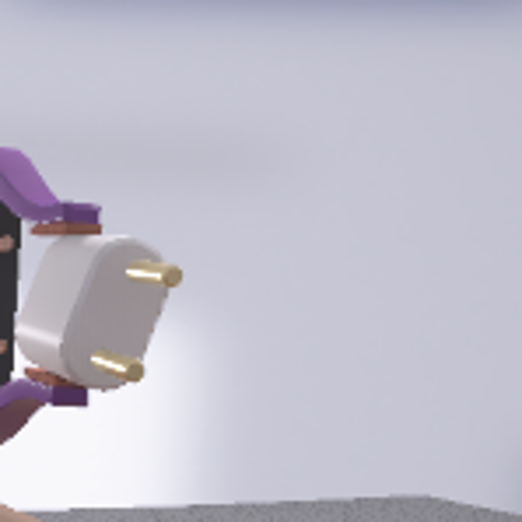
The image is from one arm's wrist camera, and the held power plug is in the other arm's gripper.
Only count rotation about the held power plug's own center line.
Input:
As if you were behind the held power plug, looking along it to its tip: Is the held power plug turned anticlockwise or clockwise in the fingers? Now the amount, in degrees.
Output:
Anticlockwise, 19°
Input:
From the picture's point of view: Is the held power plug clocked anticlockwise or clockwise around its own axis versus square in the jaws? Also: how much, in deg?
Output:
Clockwise, 19°
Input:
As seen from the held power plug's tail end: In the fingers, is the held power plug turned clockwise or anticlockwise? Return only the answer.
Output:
Anticlockwise
